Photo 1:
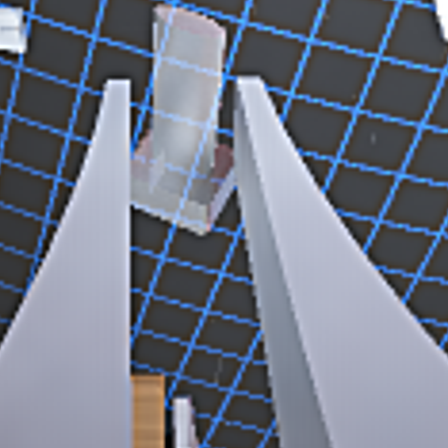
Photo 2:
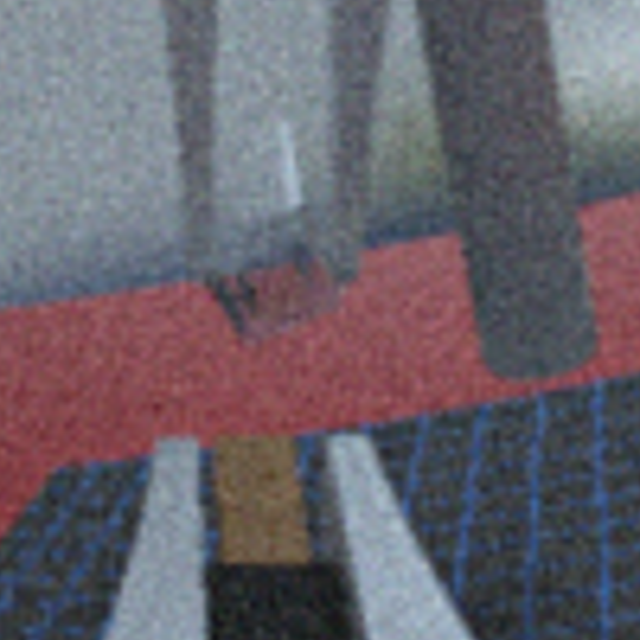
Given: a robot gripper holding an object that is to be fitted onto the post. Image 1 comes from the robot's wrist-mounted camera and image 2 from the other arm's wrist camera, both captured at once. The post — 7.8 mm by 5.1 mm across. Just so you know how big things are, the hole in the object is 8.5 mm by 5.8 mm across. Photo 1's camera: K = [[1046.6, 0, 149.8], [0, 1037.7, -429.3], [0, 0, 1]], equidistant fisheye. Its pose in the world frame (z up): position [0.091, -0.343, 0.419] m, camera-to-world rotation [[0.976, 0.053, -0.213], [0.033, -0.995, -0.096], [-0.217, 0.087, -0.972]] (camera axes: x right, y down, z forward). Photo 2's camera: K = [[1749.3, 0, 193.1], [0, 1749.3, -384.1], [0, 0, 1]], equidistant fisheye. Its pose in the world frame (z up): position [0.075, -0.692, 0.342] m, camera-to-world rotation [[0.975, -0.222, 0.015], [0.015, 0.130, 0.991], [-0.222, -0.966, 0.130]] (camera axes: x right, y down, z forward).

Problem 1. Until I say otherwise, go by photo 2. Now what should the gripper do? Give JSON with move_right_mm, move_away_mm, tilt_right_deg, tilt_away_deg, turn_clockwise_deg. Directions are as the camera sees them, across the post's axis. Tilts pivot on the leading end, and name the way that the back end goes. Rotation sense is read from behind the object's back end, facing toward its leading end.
{"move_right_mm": -5.1, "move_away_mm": -4.4, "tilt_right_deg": -2, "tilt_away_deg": 11, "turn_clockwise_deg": -28}

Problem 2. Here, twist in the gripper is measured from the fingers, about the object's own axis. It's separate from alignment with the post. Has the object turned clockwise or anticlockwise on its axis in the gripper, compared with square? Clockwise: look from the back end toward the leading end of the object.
Clockwise
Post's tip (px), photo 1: (144, 380)
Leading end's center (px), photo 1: (180, 193)
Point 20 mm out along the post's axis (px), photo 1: (145, 326)
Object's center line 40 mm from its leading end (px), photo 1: (188, 46)
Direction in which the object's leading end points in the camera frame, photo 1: [-0.01, 0.91, 0.41]
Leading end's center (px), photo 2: (276, 294)
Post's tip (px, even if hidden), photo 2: (252, 452)
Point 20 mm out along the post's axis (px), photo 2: (244, 375)
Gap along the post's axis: 54.9 mm
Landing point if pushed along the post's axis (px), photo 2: (306, 481)
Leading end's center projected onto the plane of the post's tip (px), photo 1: (173, 366)
